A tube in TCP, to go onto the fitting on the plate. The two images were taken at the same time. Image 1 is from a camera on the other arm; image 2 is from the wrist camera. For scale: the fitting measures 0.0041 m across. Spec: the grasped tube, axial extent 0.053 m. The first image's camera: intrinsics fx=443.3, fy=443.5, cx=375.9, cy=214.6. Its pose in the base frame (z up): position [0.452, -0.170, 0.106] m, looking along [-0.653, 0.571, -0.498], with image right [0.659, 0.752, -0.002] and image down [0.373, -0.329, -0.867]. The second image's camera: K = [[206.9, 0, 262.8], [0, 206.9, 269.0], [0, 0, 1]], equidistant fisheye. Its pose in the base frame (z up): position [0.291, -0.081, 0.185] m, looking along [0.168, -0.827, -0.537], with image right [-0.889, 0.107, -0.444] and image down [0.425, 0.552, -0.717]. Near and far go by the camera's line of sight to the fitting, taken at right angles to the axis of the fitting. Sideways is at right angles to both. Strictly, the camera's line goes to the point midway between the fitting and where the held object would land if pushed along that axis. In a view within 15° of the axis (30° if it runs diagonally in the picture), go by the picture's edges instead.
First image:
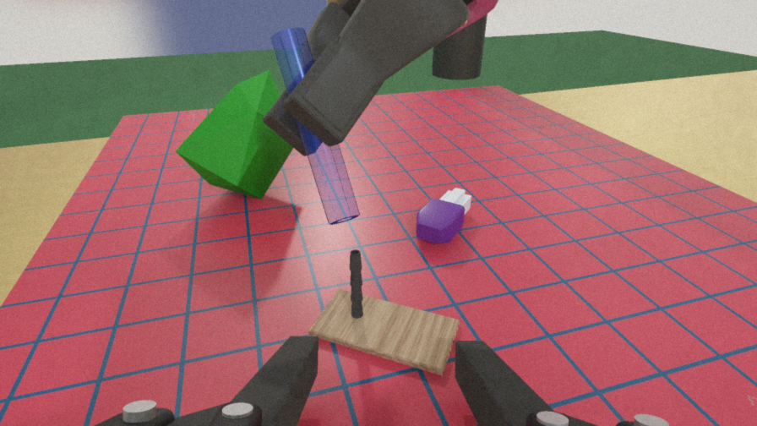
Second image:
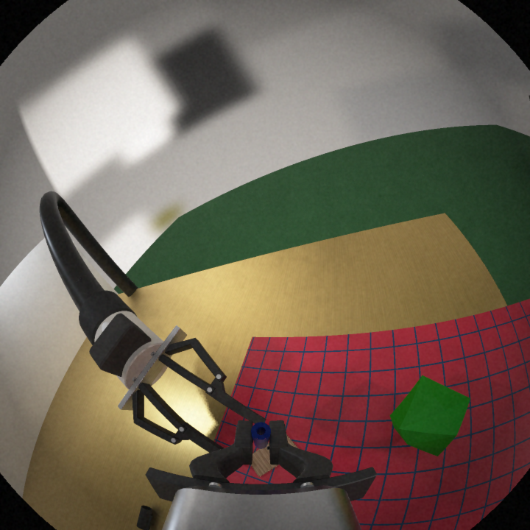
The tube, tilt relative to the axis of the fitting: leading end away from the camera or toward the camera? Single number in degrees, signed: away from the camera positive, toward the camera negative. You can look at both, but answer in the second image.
26
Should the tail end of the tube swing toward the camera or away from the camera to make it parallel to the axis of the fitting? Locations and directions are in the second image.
Away
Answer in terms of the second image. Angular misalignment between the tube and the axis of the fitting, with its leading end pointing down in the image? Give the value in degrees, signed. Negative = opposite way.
6
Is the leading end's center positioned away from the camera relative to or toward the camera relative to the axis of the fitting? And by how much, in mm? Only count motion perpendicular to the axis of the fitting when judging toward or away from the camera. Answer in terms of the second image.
0 mm
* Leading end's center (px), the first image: [344, 219]
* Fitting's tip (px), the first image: [355, 252]
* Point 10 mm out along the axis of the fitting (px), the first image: [354, 224]
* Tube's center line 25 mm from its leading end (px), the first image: [318, 135]
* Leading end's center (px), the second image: [261, 442]
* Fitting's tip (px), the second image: [268, 447]
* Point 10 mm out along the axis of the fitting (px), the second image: [262, 447]
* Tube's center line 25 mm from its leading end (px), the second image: [261, 438]
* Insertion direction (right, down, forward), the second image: [0.44, 0.72, 0.54]
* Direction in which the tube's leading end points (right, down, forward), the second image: [-0.01, 0.82, 0.57]
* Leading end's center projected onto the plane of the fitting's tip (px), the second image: [268, 444]
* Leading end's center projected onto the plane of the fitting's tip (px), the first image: [346, 255]
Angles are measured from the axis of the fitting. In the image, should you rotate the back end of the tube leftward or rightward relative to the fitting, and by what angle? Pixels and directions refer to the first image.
Rightward, 15°
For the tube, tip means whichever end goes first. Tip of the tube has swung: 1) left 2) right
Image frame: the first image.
2
